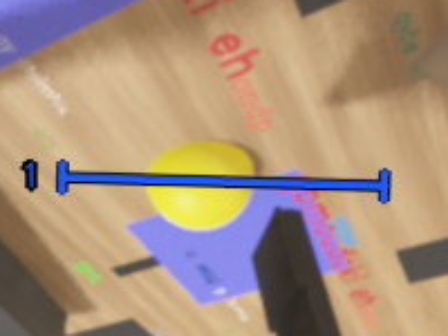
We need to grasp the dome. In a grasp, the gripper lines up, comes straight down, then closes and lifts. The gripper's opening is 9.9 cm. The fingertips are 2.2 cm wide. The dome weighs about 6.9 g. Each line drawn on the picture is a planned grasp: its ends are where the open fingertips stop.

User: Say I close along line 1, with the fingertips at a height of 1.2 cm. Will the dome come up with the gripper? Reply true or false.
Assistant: false
